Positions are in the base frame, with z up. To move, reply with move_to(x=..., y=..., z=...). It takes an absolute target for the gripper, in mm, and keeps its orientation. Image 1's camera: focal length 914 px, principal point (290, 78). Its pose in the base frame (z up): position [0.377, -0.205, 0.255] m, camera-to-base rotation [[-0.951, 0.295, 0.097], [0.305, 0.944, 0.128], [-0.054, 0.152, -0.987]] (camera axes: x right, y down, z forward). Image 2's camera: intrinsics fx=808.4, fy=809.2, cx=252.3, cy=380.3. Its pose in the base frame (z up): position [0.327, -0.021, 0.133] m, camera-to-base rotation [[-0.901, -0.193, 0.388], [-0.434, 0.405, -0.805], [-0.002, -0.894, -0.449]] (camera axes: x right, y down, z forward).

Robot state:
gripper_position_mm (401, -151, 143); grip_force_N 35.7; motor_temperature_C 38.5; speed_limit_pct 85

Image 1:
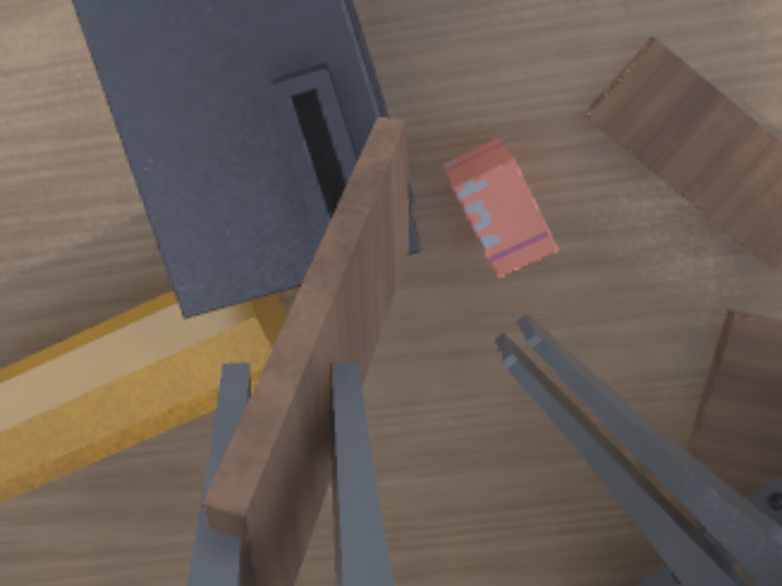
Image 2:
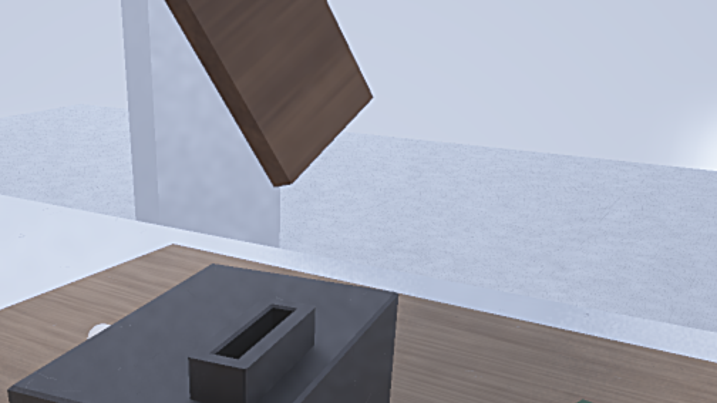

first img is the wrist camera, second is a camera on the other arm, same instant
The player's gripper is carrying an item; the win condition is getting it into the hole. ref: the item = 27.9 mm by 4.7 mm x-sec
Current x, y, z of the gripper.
(401, -151, 143)
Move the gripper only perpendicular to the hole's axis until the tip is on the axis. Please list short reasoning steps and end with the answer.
Now at (401, -151, 143)
Move by (14, 1, 0)
x: 401 + 14 = 415
y: -151 + 1 = -150
z: 143 + 0 = 143
Final answer: move_to(x=415, y=-150, z=143)
